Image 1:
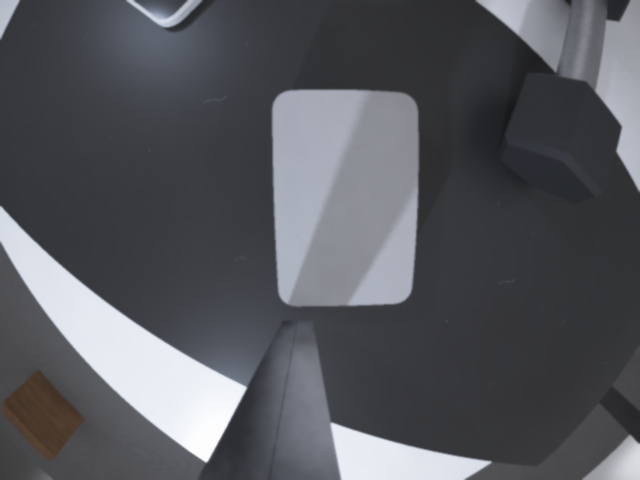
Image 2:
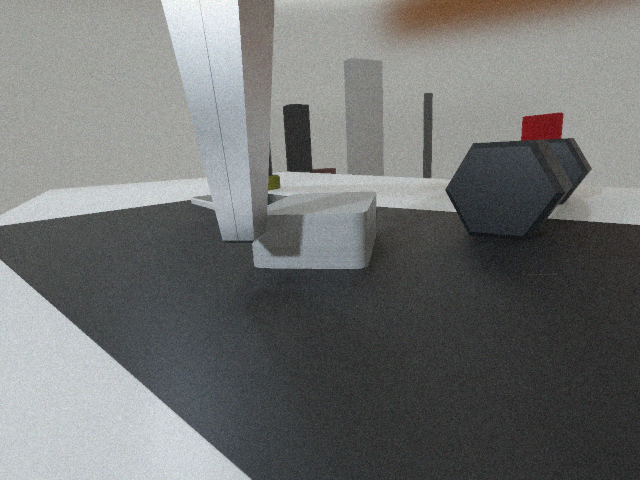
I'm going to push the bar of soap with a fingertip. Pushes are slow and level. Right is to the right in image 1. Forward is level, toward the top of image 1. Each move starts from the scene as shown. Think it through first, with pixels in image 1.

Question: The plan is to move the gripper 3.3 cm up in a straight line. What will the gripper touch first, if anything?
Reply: Path of the gripper's tip: (298, 332) to (293, 375)
Height above the table: 1.8 cm to 5.1 cm
Nothing is in the way.
Answer: Nothing

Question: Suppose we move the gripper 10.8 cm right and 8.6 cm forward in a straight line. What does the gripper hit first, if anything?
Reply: Path of the gripper's tip: (298, 332) to (524, 156)
Height above the table: 1.8 cm to 1.8 cm
After 1.6 cm, a finger hits the bar of soap at (343, 304).
Answer: The bar of soap

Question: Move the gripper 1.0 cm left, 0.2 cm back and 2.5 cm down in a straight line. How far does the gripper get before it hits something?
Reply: Path of the gripper's tip: (298, 332) to (282, 311)
Height above the table: 1.8 cm to -0.7 cm
After 2.0 cm, a finger hits the table at (297, 326).
Answer: About 2.0 cm

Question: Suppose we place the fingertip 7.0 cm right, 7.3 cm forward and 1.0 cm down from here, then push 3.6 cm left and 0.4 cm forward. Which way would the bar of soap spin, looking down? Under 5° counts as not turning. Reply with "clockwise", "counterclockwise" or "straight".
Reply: Center of mass: (344, 198)
Path: (447, 175) to (372, 163)
Looking along the push, its line passes 1.6 cm right of the center of mass.
Pushing on the right turns it counterclockwise.
Answer: counterclockwise

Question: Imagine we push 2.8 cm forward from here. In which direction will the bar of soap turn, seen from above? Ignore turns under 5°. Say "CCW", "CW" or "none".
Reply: Center of mass: (344, 198)
Path: (298, 332) to (295, 277)
Looking along the push, its line passes 2.1 cm left of the center of mass.
Pushing on the left turns it clockwise.
Answer: CW
